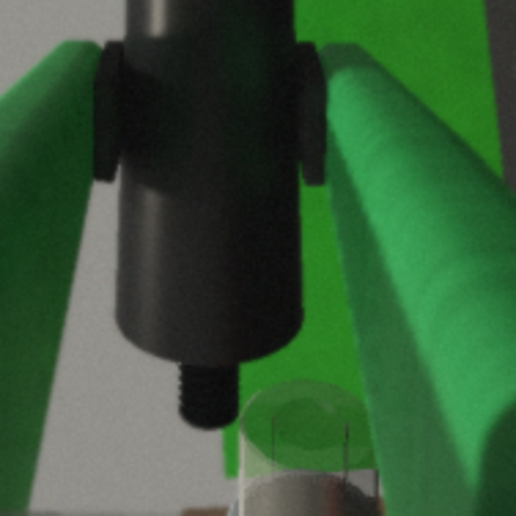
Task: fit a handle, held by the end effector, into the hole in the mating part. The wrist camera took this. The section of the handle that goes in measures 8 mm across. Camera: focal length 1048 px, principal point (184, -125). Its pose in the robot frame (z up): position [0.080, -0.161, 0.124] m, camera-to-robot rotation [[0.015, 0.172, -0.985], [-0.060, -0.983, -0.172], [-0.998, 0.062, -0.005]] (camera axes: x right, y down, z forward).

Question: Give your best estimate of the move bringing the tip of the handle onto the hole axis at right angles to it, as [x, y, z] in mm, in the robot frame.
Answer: [0.3, -0.8, -12.7]
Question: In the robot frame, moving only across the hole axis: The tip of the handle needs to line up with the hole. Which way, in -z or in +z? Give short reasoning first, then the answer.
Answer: Move right ≈ 12.7 mm, along [0.10, -0.06, -0.99]
Move away from the camera ≈ 1.0 mm, along [-1.00, -0.01, -0.10]
z: 12.7 × -0.99 + 1.0 × -0.1 = -12.7 mm
So: -z
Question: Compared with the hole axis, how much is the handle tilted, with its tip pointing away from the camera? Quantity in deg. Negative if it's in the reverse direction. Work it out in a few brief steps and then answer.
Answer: Tip at (208, 412)
30 mm back along its center line: (209, 184)
If it were straight, that would be at (210, 189)
The difference has a component of 5.2 px away from the camera
At about 3.83 px/mm, that's 5.2 / 3.83 = 1.4 mm
Its back end leans asin(1.4 / 30) = 3° that way, so its tip points toward the camera
So: -3
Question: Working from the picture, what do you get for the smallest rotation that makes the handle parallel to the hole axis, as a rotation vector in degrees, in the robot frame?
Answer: [0, 0, -3]
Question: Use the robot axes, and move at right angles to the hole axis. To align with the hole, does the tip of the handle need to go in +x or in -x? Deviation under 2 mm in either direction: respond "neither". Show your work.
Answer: Move right ≈ 12.7 mm, along [0.10, -0.06, -0.99]
Move away from the camera ≈ 1.0 mm, along [-1.00, -0.01, -0.10]
x: 12.7 × 0.1 + 1.0 × -1.0 = 0.3 mm
So: neither
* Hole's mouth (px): (310, 423)
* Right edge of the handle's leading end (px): (239, 413)
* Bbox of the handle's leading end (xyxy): [178, 393, 239, 431]
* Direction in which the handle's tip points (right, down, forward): [0.00, 0.99, 0.13]
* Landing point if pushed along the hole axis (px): (208, 422)
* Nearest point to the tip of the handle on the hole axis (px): (310, 412)
